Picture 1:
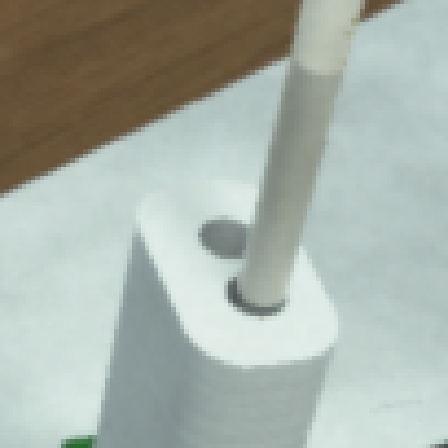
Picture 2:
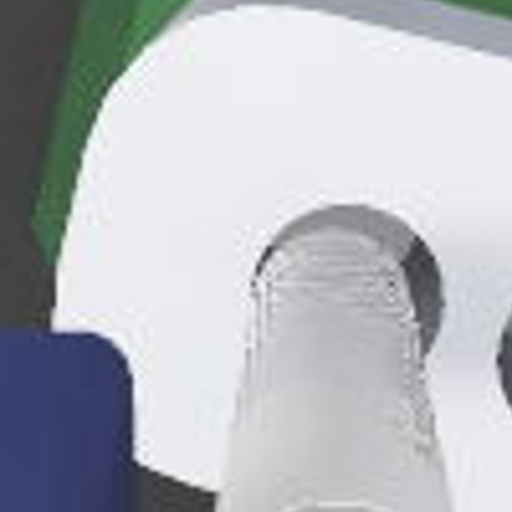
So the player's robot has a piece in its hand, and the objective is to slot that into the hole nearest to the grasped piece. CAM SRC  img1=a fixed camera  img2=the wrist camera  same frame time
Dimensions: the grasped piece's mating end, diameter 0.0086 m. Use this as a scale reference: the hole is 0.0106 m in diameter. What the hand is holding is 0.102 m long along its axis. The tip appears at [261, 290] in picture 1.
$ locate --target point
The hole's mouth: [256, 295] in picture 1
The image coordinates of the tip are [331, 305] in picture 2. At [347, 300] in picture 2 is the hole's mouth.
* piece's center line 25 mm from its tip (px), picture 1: [288, 180]
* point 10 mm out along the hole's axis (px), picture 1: [266, 252]
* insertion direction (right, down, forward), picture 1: [-0.08, 0.72, 0.69]
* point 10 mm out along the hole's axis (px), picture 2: [348, 326]
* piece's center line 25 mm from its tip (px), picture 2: [332, 378]
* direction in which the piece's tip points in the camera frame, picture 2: [-0.02, -0.16, 0.99]
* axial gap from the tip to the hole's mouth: 1.7 mm
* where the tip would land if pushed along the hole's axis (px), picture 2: [331, 301]
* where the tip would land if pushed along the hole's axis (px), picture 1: [259, 298]
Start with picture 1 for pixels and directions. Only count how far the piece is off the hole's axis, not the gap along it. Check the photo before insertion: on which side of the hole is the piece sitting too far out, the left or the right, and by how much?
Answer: The right, 0.6 mm
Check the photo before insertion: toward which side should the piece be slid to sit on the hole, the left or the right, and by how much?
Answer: The left, 0.6 mm
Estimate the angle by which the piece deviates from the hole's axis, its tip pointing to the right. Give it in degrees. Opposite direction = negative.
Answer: 0
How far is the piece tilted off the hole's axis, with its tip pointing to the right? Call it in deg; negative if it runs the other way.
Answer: 0
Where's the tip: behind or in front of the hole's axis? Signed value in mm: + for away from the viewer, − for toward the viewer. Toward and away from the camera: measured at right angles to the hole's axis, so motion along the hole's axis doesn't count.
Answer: -0.6
